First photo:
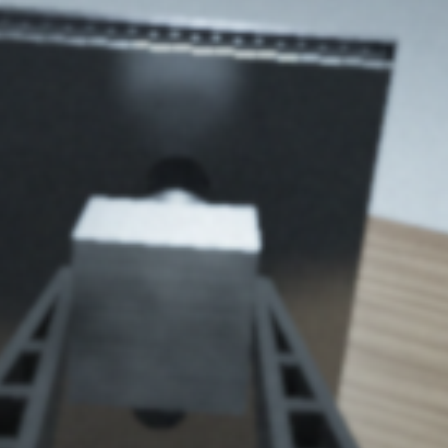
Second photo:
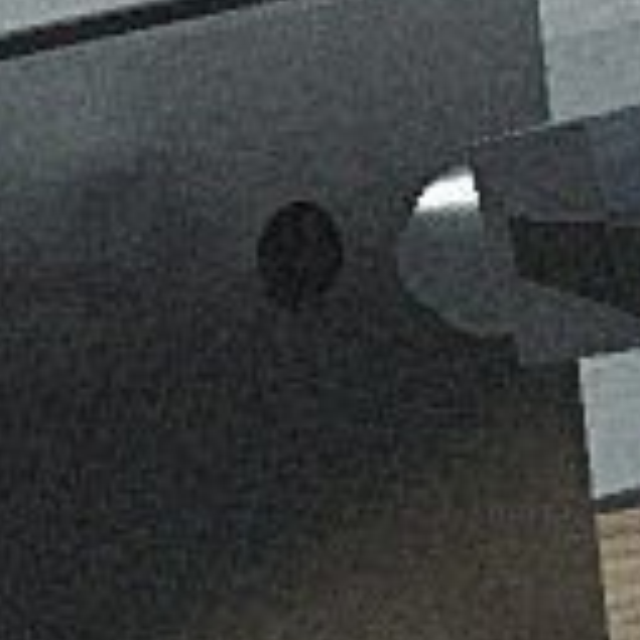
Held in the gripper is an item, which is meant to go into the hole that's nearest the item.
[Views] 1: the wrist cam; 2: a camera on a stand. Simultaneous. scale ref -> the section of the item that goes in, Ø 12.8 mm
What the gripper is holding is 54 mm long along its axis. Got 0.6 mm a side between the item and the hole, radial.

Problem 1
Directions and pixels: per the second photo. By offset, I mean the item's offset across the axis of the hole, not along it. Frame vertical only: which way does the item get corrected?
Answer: Toward the bottom
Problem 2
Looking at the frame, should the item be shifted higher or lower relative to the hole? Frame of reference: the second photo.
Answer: Lower
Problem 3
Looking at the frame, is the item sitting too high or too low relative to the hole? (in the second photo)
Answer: Too high
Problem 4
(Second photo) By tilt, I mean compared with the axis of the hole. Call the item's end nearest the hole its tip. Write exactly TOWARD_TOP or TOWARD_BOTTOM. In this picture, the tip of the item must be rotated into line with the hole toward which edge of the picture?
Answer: TOWARD_TOP
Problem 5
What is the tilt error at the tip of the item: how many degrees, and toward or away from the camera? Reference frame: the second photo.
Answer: 5° away from the camera
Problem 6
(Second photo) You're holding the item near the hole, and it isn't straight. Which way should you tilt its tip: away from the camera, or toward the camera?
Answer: toward
